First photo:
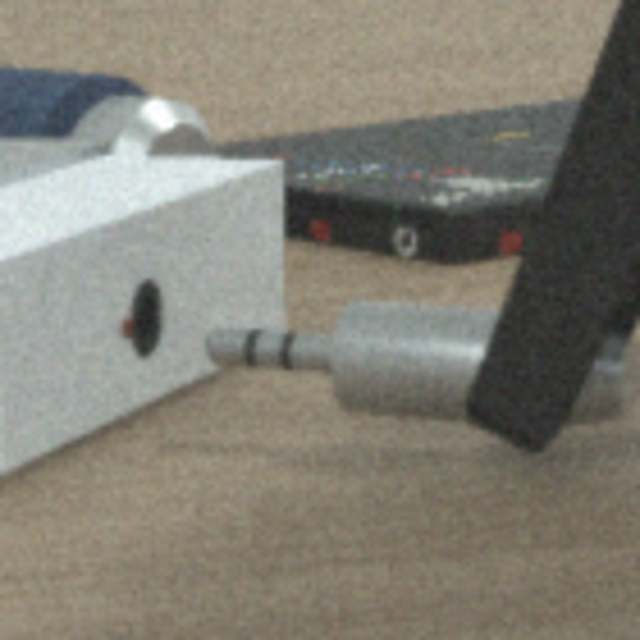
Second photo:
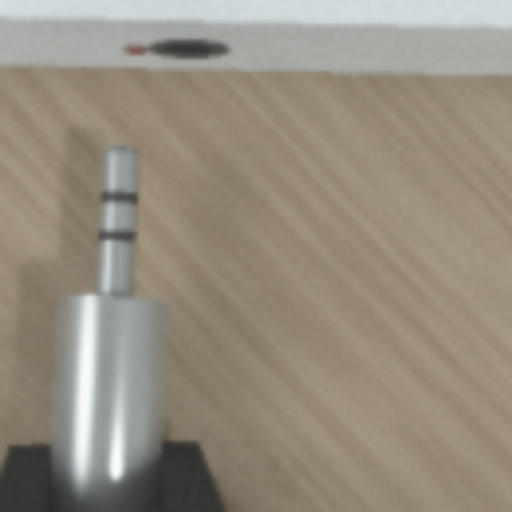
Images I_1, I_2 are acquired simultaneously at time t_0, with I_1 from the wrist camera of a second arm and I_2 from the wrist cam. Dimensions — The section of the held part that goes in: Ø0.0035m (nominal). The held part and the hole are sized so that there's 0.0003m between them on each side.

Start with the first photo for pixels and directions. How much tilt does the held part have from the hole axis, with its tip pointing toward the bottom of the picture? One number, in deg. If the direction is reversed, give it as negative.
-0.9
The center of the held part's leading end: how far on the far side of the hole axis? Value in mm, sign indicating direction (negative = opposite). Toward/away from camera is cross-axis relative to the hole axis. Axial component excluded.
-5.5
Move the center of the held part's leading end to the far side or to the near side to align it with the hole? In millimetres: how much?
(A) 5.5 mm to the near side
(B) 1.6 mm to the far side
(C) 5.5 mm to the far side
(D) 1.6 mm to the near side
C
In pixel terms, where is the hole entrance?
(146, 318)
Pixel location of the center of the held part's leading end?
(210, 345)
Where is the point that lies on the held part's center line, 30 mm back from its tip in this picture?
(526, 370)
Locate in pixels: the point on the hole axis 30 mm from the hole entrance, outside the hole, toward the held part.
(449, 336)
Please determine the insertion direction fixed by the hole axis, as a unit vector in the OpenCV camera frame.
[-0.86, -0.07, 0.51]
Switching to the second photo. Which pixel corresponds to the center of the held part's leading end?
(122, 148)
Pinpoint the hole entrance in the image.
(189, 48)
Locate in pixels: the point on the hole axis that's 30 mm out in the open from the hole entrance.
(178, 377)
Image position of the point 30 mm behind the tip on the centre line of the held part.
(104, 474)
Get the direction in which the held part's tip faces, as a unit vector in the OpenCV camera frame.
[0.05, -1.00, 0.00]
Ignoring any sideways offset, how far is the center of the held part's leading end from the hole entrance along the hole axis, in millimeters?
9.1 mm
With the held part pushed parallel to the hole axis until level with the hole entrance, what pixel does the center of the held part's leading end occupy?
(125, 50)
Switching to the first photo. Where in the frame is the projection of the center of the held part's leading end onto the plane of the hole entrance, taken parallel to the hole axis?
(120, 339)
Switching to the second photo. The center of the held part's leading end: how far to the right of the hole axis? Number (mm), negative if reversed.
-5.8
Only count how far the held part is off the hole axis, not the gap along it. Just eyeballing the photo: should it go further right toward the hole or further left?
It should go further right.
